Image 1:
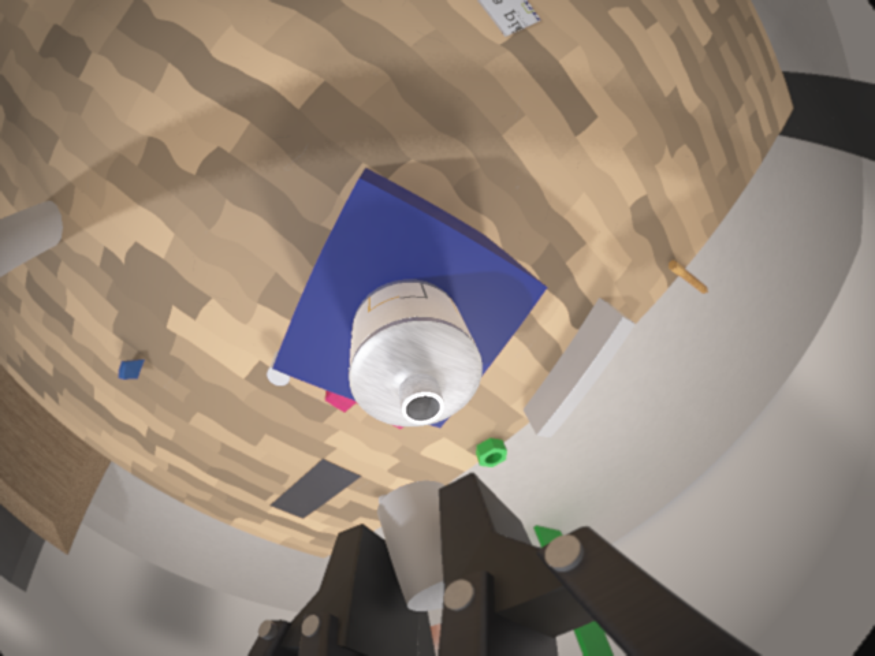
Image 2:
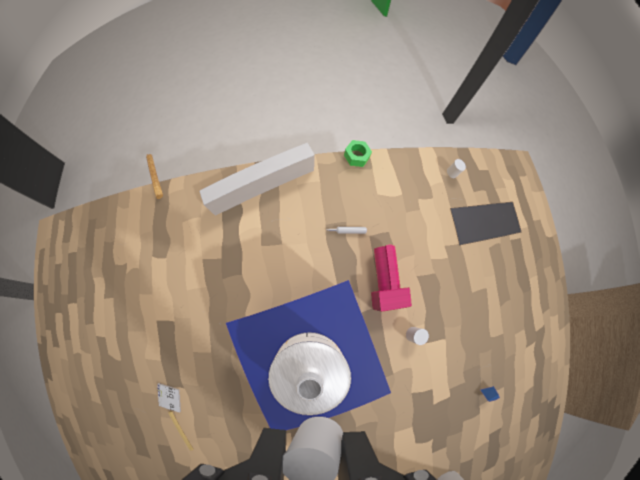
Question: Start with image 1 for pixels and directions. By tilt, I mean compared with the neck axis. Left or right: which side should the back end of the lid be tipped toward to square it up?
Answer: Left
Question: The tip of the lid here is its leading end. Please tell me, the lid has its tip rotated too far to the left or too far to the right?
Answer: Too far to the left.
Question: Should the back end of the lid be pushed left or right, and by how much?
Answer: Left, 11°
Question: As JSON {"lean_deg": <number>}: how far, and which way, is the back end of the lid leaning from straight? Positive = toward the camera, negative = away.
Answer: {"lean_deg": 4}
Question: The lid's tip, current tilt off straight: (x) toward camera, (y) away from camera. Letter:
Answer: y
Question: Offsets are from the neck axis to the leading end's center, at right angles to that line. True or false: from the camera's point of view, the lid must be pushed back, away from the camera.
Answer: True
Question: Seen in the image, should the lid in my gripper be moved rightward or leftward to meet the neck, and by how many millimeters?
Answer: Rightward, 7 mm
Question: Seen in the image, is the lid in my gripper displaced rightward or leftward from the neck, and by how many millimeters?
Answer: Leftward, 7 mm
